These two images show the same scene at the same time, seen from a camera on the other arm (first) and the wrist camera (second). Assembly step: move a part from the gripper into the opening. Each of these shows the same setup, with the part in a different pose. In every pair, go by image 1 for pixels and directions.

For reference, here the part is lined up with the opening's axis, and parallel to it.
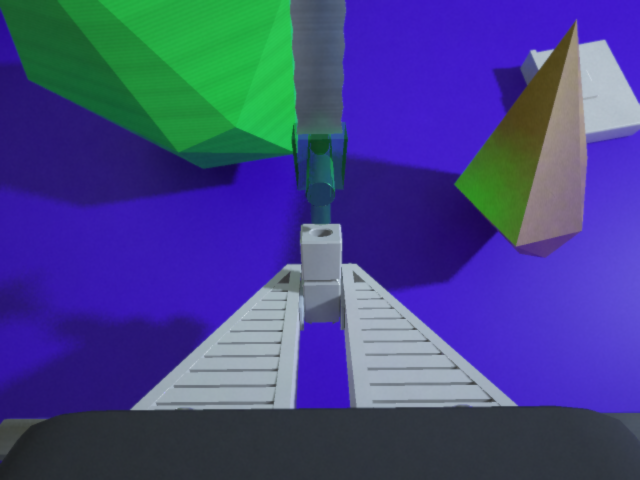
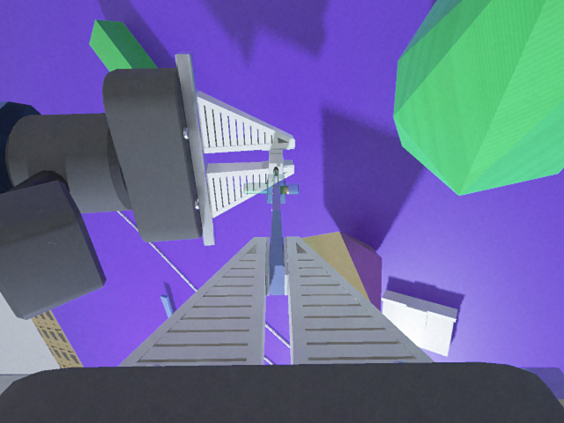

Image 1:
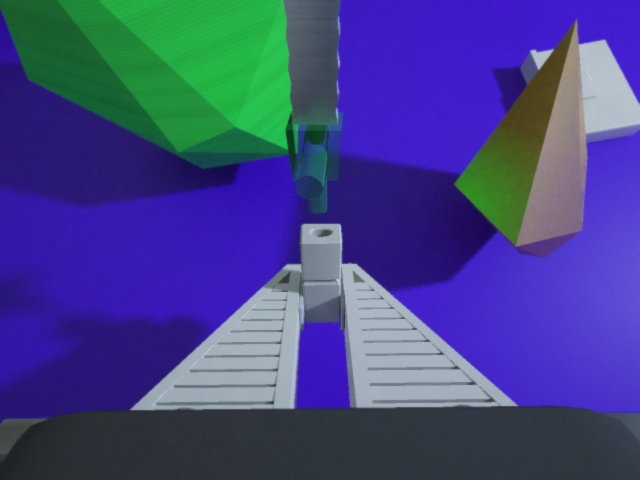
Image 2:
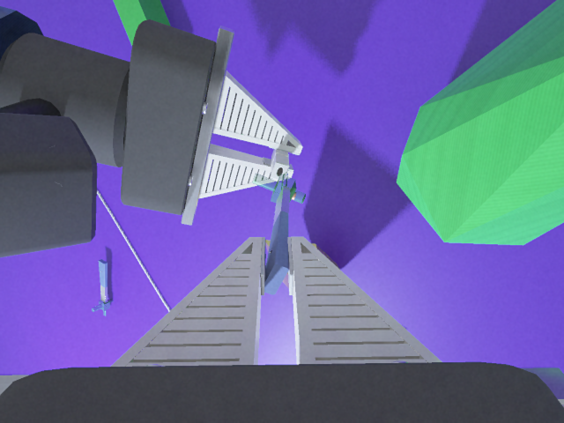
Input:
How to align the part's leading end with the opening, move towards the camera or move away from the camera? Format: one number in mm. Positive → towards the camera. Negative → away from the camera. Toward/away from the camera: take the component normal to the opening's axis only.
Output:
2

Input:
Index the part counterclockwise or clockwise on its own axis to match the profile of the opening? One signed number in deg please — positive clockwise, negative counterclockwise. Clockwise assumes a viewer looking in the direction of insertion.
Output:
-5
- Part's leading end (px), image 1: (317, 210)
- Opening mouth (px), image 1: (320, 232)
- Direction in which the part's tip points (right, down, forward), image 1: [0.01, 0.73, 0.68]

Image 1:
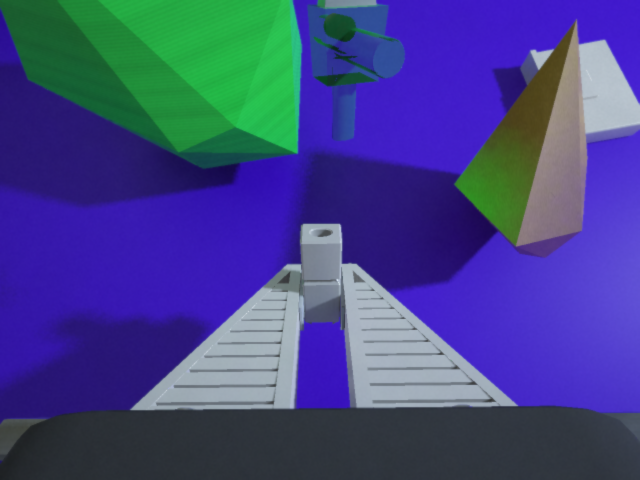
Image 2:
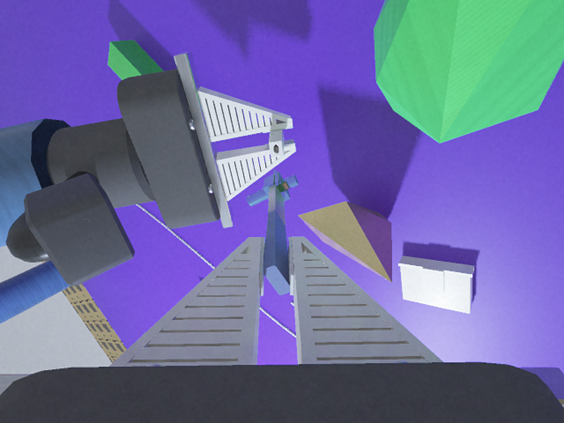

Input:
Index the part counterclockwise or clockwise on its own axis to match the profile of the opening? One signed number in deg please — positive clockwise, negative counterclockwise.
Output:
20
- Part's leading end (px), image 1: (343, 138)
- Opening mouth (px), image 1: (320, 232)
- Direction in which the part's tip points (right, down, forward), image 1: [0.01, 0.80, 0.60]

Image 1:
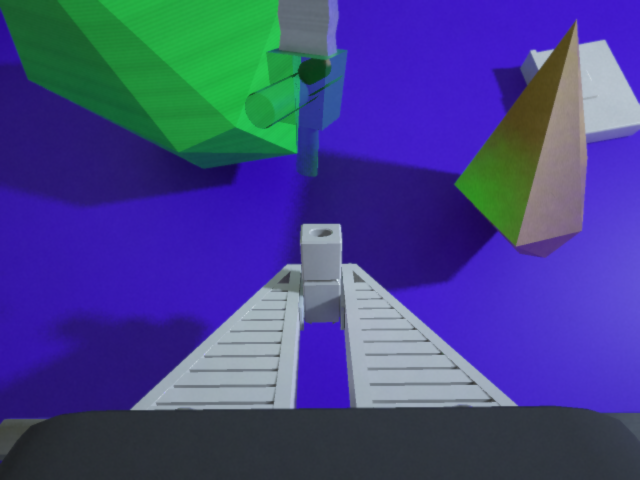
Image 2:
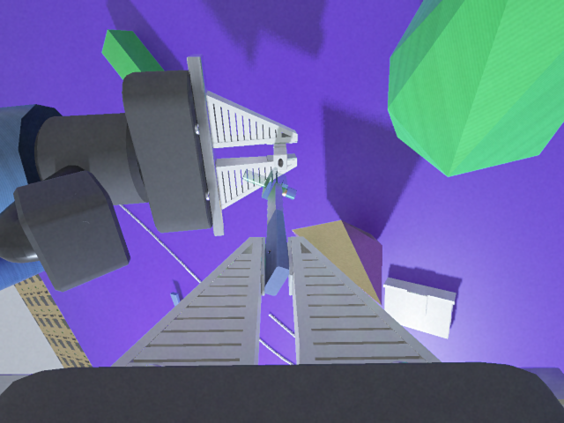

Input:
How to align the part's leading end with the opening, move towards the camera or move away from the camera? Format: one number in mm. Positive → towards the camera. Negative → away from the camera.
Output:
-3

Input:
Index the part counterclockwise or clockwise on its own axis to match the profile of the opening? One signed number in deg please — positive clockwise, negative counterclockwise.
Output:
-26
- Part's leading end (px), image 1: (307, 173)
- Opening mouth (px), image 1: (320, 232)
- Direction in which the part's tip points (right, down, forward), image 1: [-0.03, 0.79, 0.62]

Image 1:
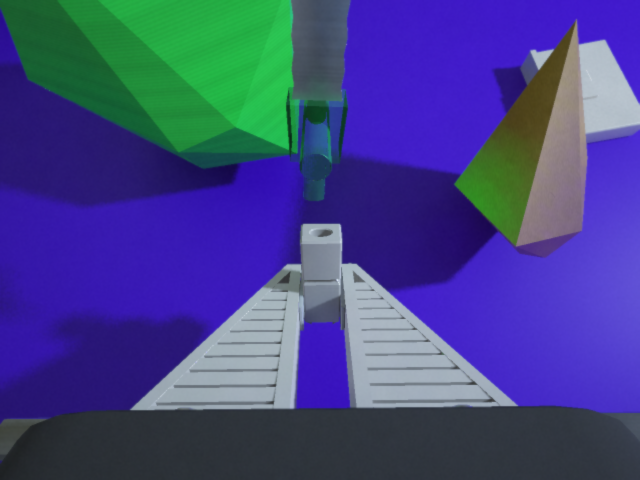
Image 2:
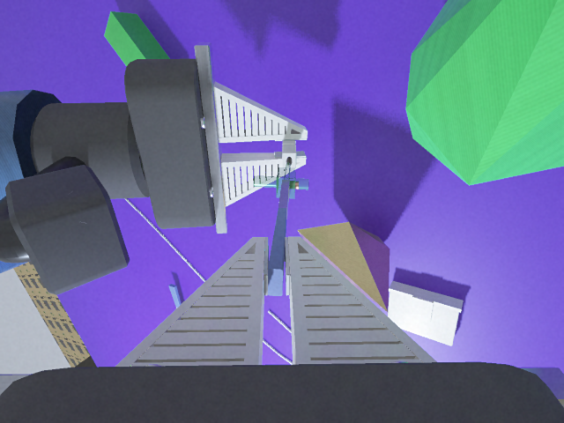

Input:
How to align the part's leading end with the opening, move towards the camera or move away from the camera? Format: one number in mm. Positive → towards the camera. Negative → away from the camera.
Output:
-1

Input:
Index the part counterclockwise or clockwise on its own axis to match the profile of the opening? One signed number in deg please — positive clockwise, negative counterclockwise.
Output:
0
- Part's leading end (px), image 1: (313, 197)
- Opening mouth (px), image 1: (320, 232)
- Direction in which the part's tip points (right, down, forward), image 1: [-0.04, 0.74, 0.68]
